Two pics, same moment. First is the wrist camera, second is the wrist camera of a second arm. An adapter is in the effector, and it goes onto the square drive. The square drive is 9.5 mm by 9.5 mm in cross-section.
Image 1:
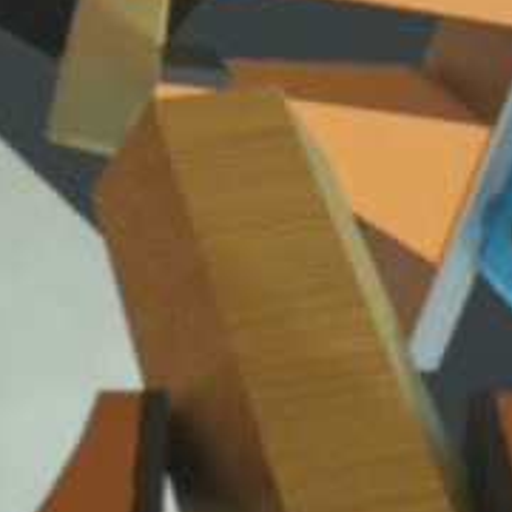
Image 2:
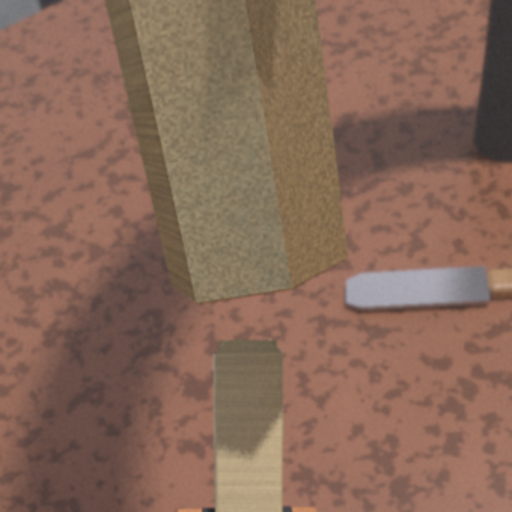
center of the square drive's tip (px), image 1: (100, 116)
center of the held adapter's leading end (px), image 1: (210, 173)
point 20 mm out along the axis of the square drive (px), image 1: (83, 209)
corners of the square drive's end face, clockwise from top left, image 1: (70, 69), (148, 89), (129, 160), (53, 141)
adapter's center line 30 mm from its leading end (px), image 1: (293, 413)
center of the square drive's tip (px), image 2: (247, 340)
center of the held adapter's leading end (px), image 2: (257, 274)
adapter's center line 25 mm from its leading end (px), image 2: (217, 55)
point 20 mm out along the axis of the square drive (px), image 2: (246, 191)
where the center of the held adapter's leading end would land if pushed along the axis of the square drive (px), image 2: (257, 338)
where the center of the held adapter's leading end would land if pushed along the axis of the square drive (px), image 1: (211, 137)
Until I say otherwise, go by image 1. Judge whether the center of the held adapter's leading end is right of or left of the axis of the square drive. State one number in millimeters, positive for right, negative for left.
+11.1
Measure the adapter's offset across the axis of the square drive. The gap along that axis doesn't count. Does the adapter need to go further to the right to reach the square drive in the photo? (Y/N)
N
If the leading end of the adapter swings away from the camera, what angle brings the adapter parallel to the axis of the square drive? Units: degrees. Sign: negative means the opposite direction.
+15
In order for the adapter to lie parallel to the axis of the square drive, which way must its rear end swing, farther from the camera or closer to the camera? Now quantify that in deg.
closer, 15°
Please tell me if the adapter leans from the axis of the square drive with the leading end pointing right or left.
left
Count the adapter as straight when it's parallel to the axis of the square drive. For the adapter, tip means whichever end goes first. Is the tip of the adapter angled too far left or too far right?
Too far left
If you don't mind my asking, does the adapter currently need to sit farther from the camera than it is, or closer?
closer
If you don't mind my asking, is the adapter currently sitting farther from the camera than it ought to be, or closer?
farther
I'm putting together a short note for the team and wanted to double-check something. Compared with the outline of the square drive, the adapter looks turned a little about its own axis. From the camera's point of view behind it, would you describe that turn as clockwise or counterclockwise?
Counterclockwise
